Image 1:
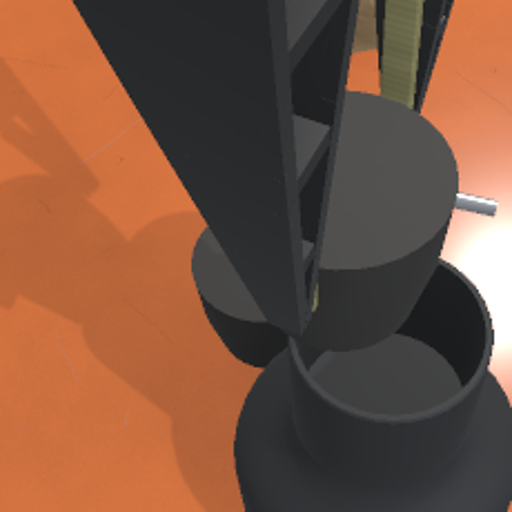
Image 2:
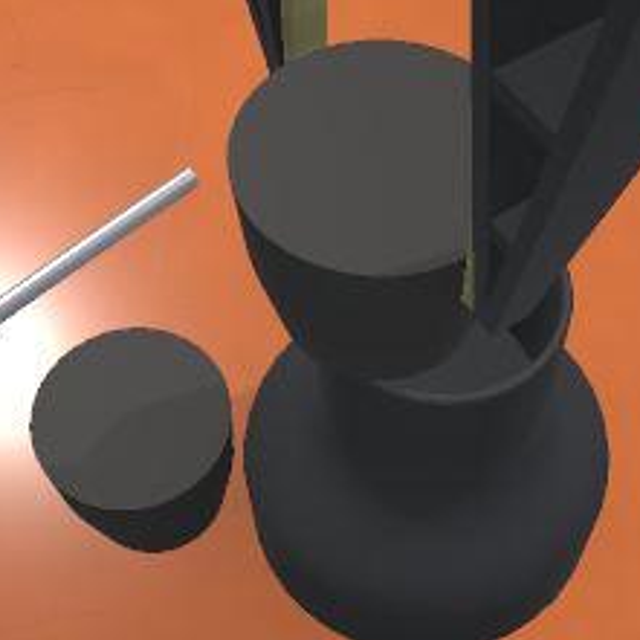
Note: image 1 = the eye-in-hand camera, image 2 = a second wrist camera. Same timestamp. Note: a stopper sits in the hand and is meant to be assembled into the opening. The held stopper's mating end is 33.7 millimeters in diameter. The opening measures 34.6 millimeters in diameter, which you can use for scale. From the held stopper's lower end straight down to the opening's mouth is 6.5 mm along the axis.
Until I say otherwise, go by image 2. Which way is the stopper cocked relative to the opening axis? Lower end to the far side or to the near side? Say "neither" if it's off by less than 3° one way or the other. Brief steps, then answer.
Lower end at (378, 292)
30 mm back along its center line: (381, 148)
If it were straight, that would be at (381, 148)
The difference has a component of 0.0 px to the far side
At about 6.63 px/mm, that's 0.0 / 6.63 = 0.0 mm
Its tail end leans asin(0.0 / 30) = 0° that way
=> neither
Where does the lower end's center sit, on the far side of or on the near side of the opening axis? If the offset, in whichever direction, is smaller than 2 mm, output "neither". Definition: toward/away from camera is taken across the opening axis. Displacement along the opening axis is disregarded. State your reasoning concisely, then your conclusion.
Image 2: lower end at (378, 292), opening at (443, 287)
Image 1: lower end at (339, 284), opening at (390, 328)
Let g be the gap along the axis, d the offset away from image 2's camera, and s the offset to the right in image 2
s ≈ -8.9 mm
In image 2 it looks -1.6 mm out along the axis: 0.56 g + 0.83 d + 0.04 s = -1.6
In image 1 it looks -9.9 mm across the axis (right is positive): 0.82 d + 0.57 s = -9.9
Solving: g = 6.5 mm, d = -5.9 mm
=> Near side
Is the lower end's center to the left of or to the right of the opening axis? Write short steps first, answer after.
Lower end at (378, 292), opening at (443, 287)
Gap along the axis ≈ 6.5 mm
Pushed straight in, it lands at (378, 318)
Its miss has a component of 63.1 px left
Scale that way ≈ 7.11 px/mm
Offset = 63.1 / 7.11 = 8.9 mm
=> Left
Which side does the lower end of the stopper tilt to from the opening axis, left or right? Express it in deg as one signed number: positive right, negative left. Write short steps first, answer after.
Lower end at (378, 292)
30 mm back along its center line: (381, 148)
If it were straight, that would be at (381, 148)
The difference has a component of 0.0 px left
At about 8.69 px/mm, that's 0.0 / 8.69 = 0.0 mm
Its tail end leans asin(0.0 / 30) = 0° that way
=> 0
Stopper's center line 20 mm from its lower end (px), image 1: (340, 214)
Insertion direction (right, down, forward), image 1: [-0.03, 0.57, 0.82]
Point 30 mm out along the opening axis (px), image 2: (456, 150)
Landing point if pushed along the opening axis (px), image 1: (338, 304)
